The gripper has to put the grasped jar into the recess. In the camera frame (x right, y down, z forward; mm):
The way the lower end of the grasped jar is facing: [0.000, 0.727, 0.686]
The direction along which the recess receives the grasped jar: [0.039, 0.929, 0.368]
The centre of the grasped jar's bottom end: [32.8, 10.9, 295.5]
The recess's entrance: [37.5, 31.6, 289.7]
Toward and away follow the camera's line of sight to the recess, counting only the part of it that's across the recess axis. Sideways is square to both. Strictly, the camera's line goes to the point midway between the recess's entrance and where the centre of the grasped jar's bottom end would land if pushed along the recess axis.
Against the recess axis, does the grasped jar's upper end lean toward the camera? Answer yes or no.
yes
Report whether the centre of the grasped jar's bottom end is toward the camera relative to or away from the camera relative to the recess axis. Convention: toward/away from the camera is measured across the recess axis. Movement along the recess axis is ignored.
away
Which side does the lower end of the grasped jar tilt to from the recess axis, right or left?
left
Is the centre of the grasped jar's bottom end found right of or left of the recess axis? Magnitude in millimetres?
5.5 mm left
